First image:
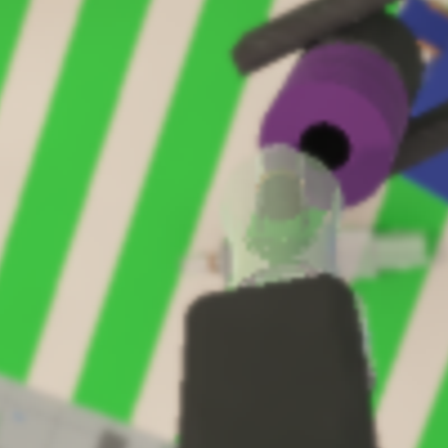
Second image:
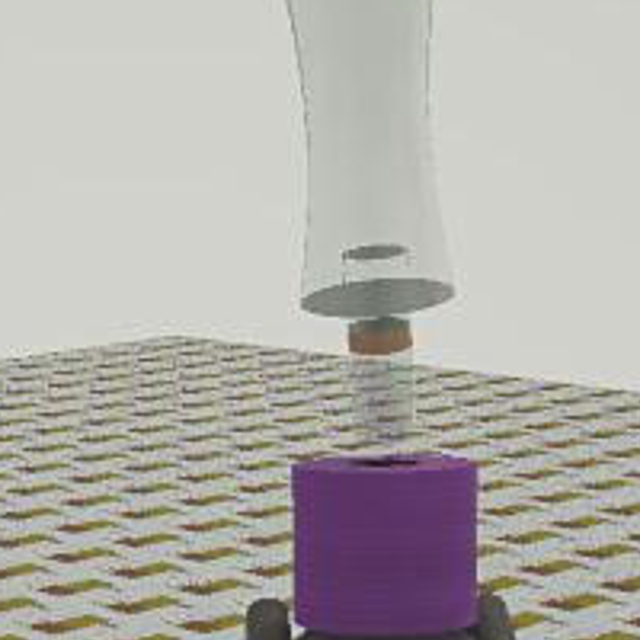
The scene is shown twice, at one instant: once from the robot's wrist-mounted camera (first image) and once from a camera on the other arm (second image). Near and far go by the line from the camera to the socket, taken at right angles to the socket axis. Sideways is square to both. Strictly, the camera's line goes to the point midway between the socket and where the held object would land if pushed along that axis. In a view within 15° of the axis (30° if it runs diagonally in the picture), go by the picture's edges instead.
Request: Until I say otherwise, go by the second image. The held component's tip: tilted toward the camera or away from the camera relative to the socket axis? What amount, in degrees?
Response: away, 13 deg
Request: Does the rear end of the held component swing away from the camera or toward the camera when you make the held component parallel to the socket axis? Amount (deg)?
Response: away, 13 deg
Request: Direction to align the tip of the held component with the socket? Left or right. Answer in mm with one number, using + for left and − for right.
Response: 0.1
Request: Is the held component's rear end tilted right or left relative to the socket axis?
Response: left
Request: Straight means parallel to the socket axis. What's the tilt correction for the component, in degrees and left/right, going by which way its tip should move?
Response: 3° left
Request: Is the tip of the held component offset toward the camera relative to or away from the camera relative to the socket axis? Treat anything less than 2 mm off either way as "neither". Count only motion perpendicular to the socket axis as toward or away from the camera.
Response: away
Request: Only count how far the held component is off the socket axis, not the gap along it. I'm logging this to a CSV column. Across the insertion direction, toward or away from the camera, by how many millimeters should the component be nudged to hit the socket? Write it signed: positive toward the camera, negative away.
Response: 4.2
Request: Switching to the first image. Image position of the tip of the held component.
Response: (278, 165)
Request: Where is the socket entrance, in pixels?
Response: (324, 147)
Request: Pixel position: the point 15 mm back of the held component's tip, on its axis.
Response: (283, 233)
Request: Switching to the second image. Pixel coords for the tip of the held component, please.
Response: (385, 435)
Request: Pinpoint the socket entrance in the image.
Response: (384, 463)
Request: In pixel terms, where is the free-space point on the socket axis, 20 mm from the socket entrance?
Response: (384, 152)
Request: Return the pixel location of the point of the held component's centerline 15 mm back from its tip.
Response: (372, 215)
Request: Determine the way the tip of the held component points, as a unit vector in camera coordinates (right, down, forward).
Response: [0.11, 0.90, 0.42]
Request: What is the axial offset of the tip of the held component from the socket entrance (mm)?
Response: 1.5 mm
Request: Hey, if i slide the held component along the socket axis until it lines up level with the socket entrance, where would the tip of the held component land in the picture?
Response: (385, 457)
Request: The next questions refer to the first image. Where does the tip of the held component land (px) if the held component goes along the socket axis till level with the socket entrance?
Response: (281, 158)
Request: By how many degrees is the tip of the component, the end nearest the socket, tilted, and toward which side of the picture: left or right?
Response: 11° to the left
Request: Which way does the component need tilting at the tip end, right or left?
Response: Right
